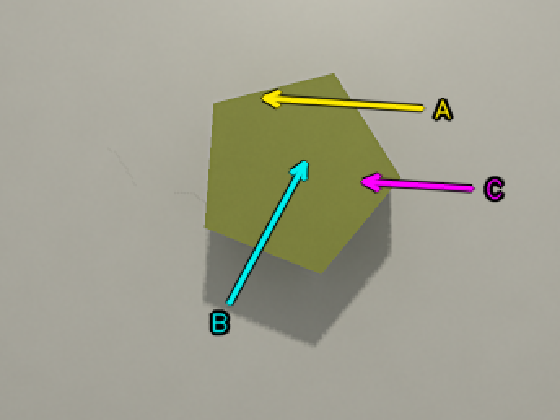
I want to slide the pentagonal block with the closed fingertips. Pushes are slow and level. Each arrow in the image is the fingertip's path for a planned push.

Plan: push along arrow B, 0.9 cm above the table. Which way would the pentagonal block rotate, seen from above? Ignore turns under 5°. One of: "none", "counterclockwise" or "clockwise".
none
